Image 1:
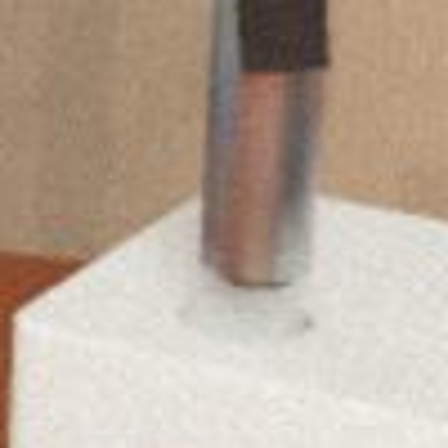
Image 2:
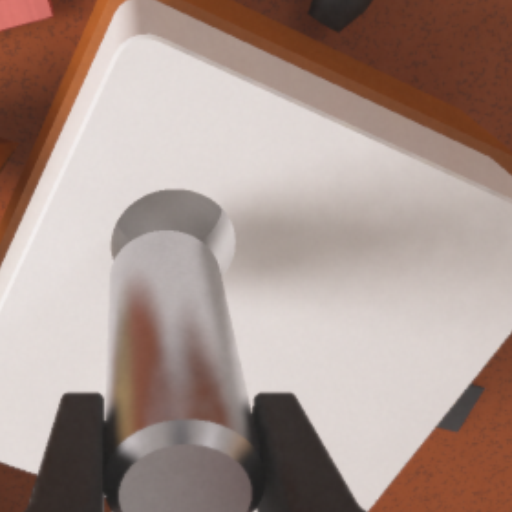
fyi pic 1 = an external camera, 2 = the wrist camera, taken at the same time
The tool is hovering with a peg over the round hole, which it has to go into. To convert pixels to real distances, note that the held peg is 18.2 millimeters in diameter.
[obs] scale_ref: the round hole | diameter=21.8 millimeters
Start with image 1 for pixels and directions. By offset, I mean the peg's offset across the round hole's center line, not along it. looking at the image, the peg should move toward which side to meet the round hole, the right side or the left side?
the left side
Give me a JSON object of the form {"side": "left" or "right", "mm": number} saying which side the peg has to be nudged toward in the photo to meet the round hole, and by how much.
{"side": "left", "mm": 1}
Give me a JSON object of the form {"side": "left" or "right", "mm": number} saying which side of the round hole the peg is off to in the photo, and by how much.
{"side": "right", "mm": 1}
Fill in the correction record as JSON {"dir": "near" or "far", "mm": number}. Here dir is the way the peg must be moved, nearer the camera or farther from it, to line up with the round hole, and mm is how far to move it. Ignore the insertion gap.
{"dir": "far", "mm": 2}
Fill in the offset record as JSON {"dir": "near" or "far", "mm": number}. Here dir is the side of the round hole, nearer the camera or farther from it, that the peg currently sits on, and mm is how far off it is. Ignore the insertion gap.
{"dir": "near", "mm": 2}
